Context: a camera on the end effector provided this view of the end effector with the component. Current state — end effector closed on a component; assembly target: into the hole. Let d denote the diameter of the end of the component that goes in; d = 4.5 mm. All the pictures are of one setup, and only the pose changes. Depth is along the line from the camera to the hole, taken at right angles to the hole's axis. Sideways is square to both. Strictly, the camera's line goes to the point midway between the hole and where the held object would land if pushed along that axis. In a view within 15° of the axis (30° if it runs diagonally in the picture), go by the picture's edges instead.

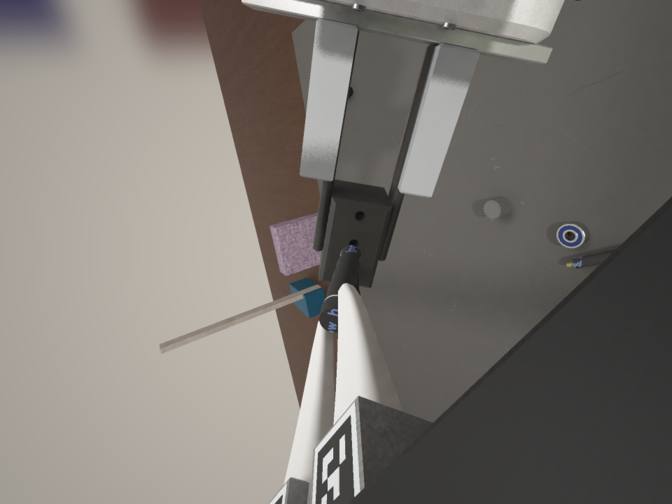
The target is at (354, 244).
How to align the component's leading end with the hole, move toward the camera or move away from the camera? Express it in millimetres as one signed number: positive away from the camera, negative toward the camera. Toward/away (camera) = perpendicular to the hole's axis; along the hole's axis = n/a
0.5
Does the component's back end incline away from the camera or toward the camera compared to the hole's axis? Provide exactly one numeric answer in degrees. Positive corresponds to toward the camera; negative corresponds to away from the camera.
6
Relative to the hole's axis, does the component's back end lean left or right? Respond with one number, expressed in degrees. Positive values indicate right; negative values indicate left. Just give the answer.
-8
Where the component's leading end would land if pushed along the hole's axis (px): (352, 243)
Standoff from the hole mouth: 6.3 mm

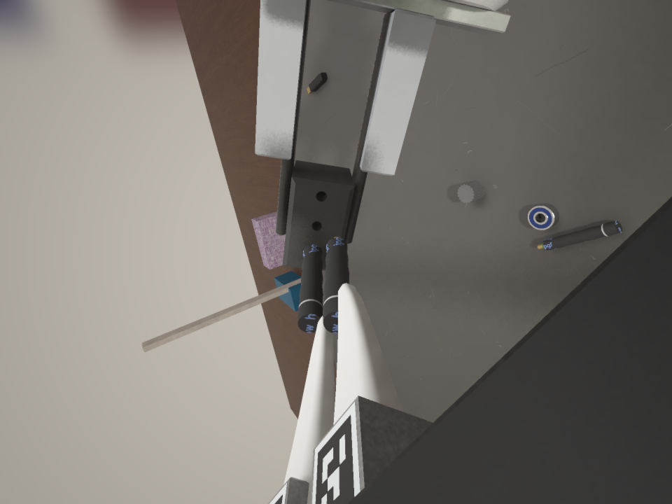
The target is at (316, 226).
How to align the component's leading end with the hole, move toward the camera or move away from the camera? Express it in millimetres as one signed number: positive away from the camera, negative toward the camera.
-5.8
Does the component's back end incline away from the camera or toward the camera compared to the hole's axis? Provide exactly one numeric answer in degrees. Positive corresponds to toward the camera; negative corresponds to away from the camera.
1
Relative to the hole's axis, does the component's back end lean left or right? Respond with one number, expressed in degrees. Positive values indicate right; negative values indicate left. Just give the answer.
-2
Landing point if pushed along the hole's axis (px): (336, 235)
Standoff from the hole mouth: 4.8 mm

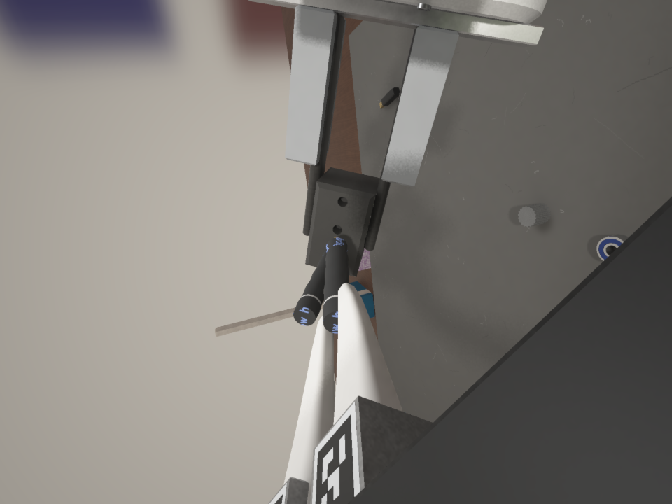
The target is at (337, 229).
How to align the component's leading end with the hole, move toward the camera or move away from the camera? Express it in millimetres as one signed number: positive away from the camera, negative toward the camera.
-0.1
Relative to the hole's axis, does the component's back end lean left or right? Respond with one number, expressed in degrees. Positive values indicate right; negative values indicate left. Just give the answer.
11
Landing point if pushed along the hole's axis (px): (340, 231)
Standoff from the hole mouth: 10.5 mm

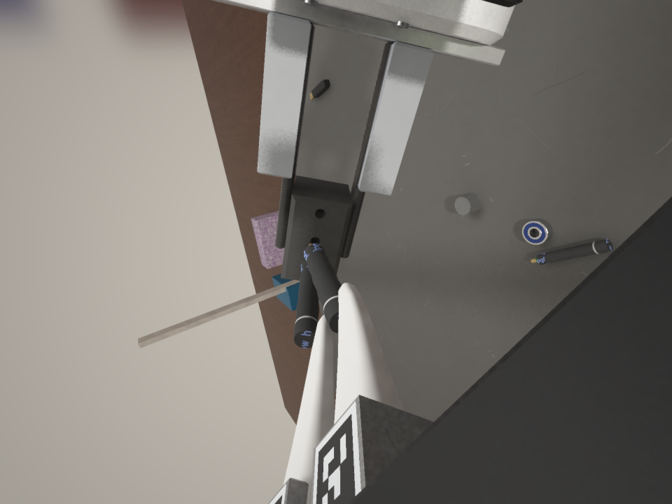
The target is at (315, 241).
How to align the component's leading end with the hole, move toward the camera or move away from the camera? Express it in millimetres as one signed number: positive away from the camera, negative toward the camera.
0.5
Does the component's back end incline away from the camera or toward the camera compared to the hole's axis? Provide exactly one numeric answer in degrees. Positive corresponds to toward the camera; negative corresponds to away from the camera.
5
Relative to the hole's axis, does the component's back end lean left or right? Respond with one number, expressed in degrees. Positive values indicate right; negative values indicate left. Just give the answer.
11
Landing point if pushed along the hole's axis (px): (311, 240)
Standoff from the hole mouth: 6.8 mm

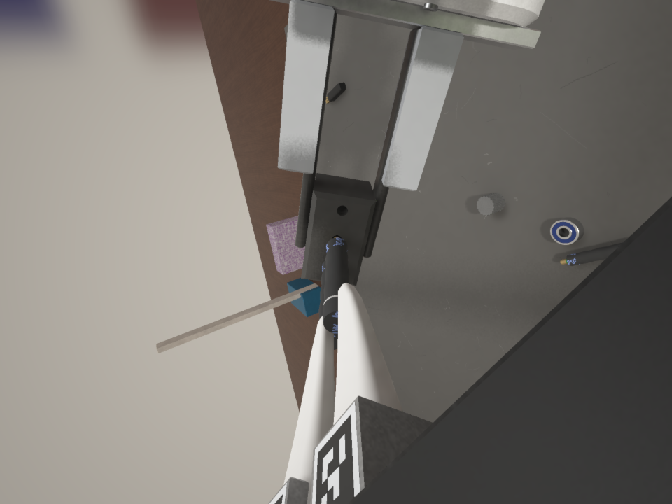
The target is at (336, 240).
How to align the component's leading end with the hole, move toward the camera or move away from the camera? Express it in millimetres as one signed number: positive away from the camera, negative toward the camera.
0.0
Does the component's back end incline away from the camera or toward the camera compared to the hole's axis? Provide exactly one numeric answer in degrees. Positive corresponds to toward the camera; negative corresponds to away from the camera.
0
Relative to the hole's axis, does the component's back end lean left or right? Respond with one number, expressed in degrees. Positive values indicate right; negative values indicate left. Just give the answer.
0
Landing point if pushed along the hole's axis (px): (336, 240)
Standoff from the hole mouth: 0.2 mm

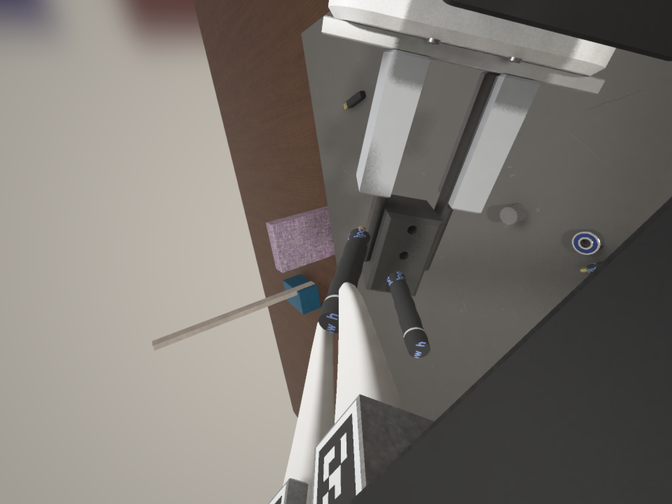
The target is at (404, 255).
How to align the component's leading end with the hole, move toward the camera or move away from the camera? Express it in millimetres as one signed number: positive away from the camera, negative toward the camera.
28.5
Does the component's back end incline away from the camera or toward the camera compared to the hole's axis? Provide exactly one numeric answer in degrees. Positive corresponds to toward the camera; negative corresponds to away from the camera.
-1
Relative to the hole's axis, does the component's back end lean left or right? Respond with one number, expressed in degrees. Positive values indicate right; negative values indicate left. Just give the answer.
-15
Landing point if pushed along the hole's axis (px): (360, 219)
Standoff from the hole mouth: 11.9 mm

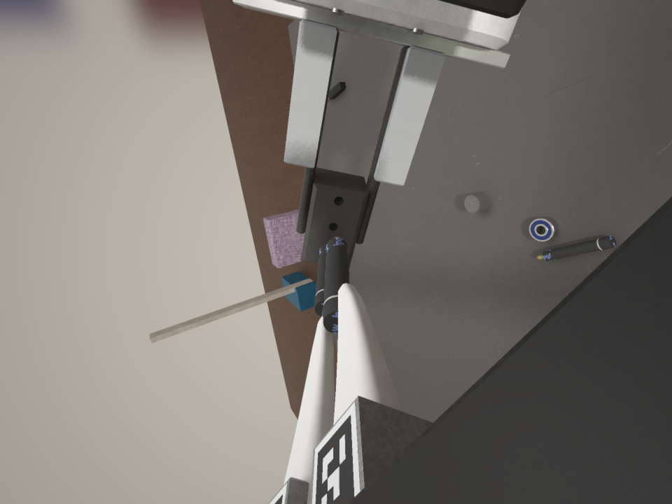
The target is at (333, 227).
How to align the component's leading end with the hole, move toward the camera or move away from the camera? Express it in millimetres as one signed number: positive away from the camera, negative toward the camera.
3.7
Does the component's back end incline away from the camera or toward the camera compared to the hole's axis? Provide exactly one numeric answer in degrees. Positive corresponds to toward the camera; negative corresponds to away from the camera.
1
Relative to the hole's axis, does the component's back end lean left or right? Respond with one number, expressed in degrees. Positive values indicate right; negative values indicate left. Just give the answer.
0
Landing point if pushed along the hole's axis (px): (336, 221)
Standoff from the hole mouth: 23.8 mm

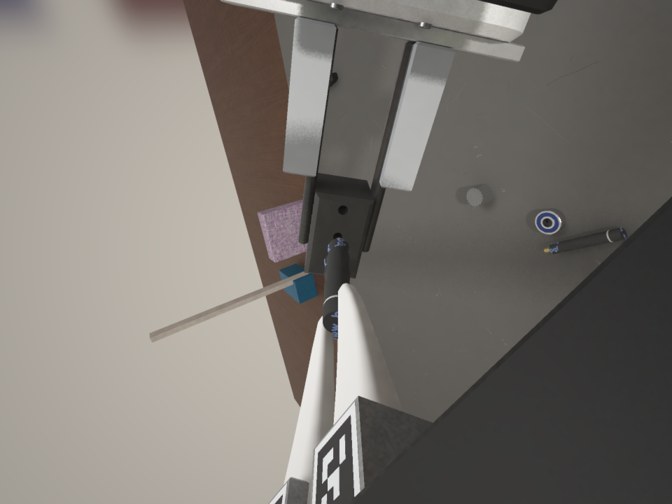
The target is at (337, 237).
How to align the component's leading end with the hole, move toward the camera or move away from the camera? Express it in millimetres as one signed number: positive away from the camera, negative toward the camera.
4.0
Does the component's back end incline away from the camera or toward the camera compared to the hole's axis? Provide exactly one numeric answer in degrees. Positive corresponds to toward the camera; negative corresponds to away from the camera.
3
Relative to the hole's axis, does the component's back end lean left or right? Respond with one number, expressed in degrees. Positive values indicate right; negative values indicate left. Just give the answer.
-3
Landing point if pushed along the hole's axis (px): (337, 230)
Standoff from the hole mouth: 11.8 mm
